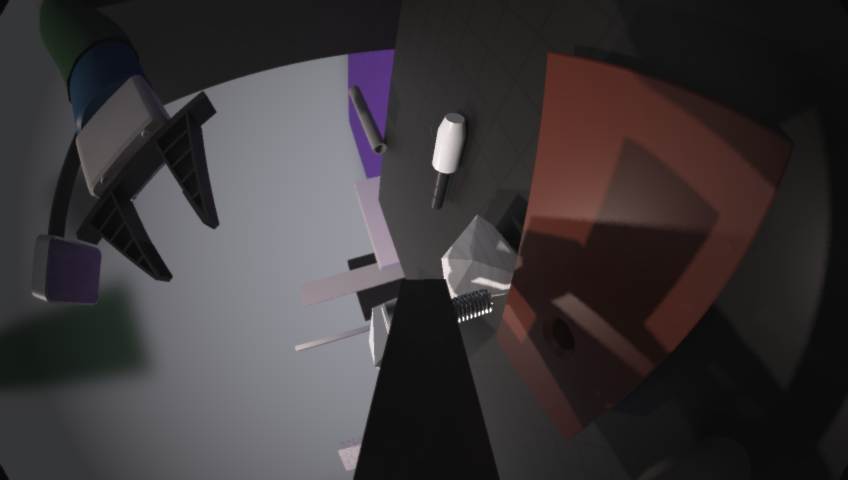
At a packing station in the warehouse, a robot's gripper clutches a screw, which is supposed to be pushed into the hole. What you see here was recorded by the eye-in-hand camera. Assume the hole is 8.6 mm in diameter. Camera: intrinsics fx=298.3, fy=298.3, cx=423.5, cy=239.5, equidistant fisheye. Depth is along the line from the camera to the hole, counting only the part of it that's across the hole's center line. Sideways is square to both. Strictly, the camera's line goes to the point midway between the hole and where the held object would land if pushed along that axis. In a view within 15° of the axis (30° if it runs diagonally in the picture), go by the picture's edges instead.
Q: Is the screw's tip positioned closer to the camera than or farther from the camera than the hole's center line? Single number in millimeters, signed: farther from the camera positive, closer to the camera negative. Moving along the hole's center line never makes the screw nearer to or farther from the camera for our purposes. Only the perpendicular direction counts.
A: 20.4
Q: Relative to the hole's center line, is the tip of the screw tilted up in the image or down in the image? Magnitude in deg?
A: 3 degrees down
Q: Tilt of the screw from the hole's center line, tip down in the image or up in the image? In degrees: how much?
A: 3 degrees down
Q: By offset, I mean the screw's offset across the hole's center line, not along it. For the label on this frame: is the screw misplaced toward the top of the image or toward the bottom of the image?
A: Top
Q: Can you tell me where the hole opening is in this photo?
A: [558, 337]
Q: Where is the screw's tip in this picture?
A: [487, 299]
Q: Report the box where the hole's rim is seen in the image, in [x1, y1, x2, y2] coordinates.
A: [547, 322, 569, 353]
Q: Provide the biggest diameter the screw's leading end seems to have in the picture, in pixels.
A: 25
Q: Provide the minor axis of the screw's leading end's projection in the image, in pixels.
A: 9
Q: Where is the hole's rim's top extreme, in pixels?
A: [551, 322]
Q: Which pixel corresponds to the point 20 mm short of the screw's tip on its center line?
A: [426, 318]
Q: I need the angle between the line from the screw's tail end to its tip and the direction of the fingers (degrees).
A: 72
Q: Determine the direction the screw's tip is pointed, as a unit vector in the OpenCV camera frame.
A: [0.95, -0.22, 0.24]
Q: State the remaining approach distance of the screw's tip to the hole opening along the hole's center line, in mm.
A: 4.2 mm
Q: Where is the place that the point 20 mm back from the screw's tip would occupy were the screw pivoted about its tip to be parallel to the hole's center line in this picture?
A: [427, 322]
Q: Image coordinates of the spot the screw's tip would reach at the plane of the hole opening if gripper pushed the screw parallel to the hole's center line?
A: [499, 295]
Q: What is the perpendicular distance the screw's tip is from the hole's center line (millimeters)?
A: 27.1
